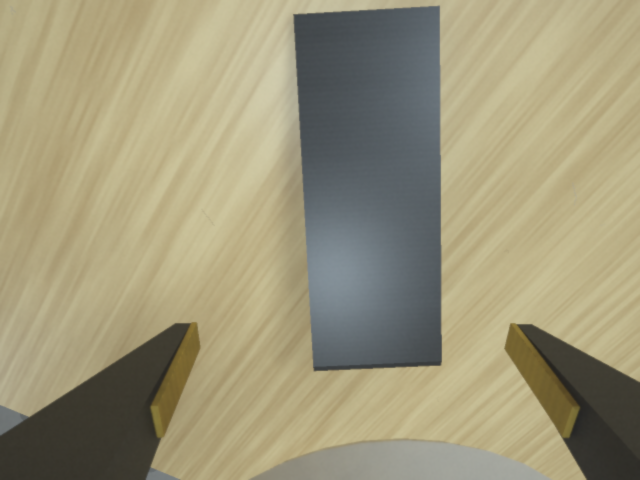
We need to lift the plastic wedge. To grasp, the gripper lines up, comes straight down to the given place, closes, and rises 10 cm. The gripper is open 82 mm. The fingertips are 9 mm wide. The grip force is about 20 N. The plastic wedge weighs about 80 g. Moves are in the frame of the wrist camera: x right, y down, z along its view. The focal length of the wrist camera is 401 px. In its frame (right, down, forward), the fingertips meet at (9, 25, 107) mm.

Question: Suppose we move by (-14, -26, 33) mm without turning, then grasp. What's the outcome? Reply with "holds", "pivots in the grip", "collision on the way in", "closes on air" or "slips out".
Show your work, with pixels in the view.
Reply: Open fingertips: (187, 236) and (422, 237)
Their height above the table: 13 mm
Way in: a finger hits the plastic wedge at (431, 261).
Answer: collision on the way in

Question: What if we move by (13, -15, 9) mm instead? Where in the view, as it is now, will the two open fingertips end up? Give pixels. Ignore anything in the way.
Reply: (252, 274) and (535, 275)

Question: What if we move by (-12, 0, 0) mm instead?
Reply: (153, 334) and (460, 335)

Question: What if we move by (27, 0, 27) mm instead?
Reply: (304, 315) and (549, 316)

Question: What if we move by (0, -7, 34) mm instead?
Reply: (228, 292) and (461, 293)

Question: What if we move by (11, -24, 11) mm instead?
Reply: (248, 242) and (527, 244)
